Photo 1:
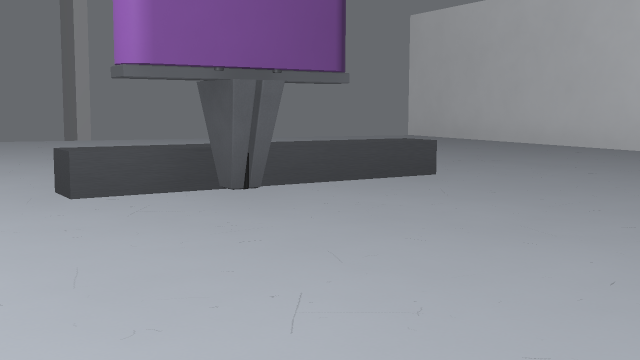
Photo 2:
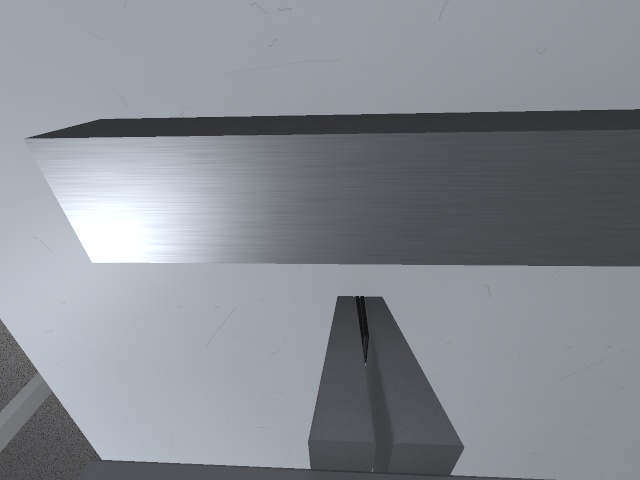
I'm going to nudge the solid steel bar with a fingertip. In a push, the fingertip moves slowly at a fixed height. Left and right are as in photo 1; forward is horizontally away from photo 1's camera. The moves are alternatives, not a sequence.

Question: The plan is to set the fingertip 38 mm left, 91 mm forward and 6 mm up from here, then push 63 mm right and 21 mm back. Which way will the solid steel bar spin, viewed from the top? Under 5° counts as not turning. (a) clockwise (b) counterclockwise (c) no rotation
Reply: c

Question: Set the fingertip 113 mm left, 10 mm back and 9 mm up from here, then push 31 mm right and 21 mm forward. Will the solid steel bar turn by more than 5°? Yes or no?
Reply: No

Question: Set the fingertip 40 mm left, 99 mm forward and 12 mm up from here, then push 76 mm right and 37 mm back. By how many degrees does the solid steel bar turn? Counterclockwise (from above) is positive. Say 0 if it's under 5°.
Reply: 0

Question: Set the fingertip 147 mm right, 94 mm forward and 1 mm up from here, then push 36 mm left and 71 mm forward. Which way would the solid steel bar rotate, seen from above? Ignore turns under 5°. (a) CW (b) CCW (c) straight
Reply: b

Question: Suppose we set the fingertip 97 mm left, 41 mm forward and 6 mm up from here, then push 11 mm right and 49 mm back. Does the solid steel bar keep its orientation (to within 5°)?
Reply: No.

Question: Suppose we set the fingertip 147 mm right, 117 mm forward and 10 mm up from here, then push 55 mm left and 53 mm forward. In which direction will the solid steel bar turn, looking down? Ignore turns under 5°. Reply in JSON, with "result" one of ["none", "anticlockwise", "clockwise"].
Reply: {"result": "anticlockwise"}

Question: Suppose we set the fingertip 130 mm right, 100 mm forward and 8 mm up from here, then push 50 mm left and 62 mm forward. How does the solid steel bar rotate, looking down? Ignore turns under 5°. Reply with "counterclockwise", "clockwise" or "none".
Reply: counterclockwise

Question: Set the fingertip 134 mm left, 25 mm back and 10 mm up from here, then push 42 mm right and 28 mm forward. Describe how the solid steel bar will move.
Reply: It slides along with almost no turn.

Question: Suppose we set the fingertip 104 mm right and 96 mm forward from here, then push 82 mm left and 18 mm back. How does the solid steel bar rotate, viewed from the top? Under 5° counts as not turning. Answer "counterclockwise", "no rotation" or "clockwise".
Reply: counterclockwise

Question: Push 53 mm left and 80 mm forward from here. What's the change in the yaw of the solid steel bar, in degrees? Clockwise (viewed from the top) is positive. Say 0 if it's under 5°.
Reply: 29
